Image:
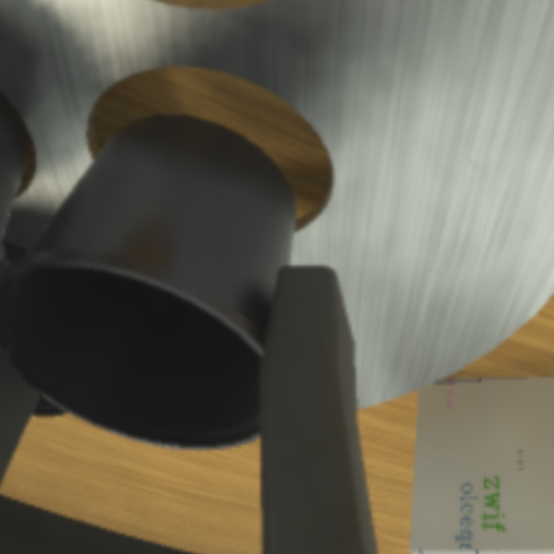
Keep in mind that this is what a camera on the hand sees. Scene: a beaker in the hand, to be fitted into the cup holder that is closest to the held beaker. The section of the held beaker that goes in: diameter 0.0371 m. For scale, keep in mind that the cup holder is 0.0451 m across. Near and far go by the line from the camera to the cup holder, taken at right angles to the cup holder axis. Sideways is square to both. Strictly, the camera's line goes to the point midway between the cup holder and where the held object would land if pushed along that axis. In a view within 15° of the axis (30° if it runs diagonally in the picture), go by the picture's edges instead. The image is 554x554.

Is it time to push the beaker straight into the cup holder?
Not yet. Tilt the beaker's tail end 4° to the right and 6° away from the viewer, pivoting on its leading end. Shift the beaker 5.9 mm toward the viewer. Then guide it straight in.
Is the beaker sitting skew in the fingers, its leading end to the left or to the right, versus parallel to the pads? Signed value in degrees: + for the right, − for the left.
1
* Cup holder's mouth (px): [207, 165]
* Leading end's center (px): [194, 197]
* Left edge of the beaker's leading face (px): [99, 161]
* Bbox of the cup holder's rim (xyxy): [86, 66, 333, 243]
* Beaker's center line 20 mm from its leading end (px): [161, 283]
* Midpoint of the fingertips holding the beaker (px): [156, 305]
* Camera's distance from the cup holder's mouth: 13.8 cm
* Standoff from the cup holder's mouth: 3.1 mm
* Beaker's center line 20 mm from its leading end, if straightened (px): [166, 293]
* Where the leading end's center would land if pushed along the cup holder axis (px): [198, 184]
